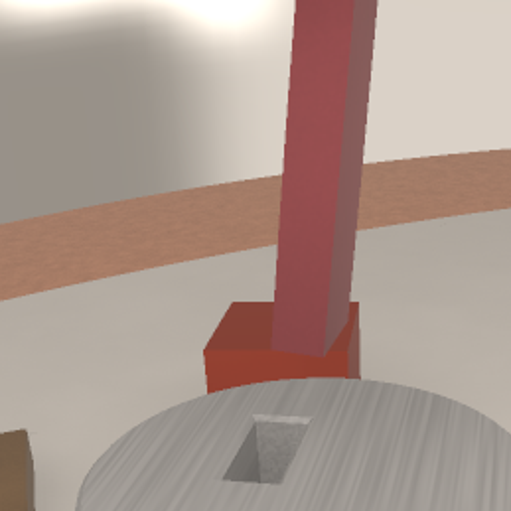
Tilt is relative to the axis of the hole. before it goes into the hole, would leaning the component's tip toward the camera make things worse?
yes
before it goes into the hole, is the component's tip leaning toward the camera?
yes
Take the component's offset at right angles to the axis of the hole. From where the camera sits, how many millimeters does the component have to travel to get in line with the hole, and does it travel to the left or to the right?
8 mm, to the left
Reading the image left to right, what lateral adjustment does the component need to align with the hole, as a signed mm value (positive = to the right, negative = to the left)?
-8 mm
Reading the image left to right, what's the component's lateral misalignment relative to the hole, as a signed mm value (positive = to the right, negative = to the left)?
+8 mm
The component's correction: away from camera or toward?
Toward the camera.
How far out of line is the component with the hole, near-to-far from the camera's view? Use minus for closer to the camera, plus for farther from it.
+17 mm
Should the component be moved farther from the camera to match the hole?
No
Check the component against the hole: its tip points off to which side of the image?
Left
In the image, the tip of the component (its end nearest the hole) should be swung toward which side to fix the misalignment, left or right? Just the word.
right
